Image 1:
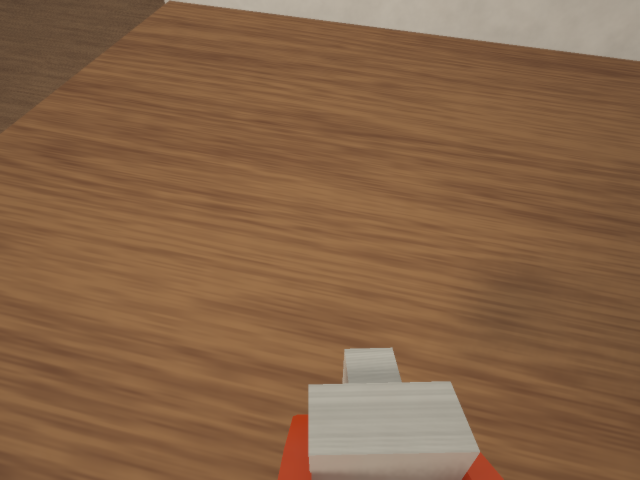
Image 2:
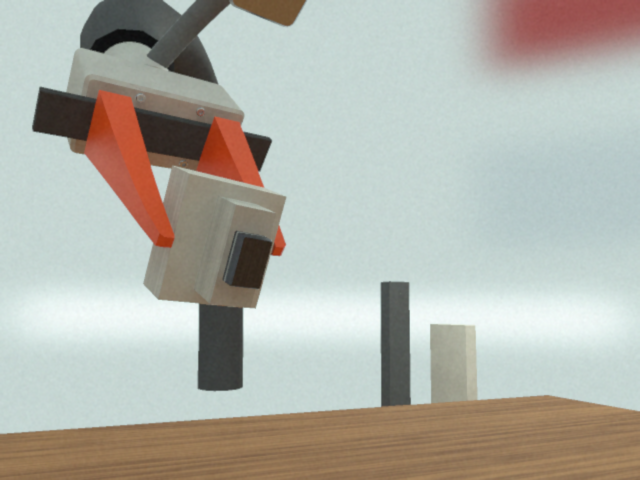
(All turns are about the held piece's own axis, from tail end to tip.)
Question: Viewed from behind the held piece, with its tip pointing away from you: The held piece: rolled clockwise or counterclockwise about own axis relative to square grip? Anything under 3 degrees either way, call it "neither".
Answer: counterclockwise
